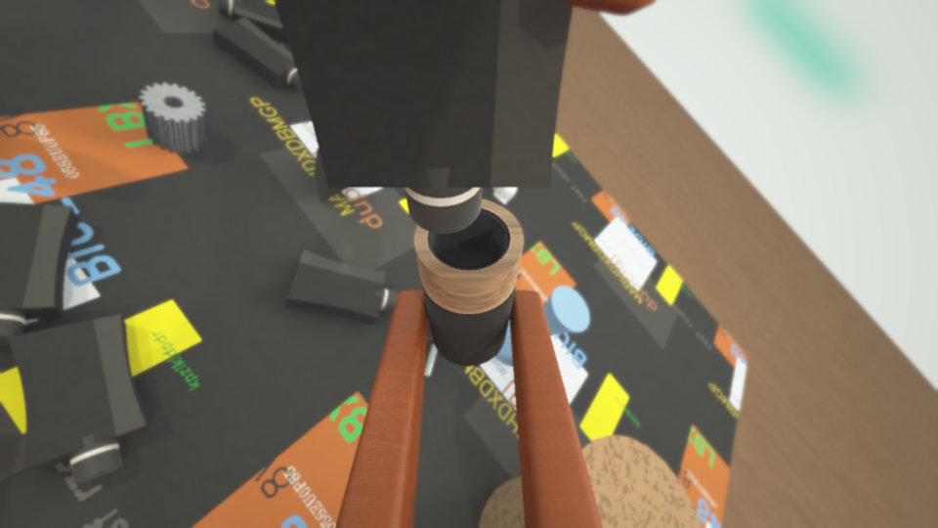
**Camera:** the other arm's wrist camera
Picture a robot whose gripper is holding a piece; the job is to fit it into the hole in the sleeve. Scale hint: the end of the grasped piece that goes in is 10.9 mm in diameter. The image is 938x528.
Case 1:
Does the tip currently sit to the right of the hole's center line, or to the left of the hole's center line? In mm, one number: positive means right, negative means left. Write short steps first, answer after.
Tip at (444, 207), hole at (469, 236)
Gap along the axis ≈ 6.4 mm
Pushed straight in, it lands at (446, 234)
Its miss has a component of 22.0 px left
Scale that way ≈ 6.15 px/mm
Offset = 22.0 / 6.15 = 3.6 mm
So: -3.6
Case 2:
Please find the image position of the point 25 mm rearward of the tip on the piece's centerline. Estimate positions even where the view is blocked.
(430, 19)
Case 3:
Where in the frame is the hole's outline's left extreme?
(430, 237)
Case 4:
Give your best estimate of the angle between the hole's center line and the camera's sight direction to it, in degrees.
40 degrees
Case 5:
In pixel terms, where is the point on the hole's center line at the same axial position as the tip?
(469, 208)
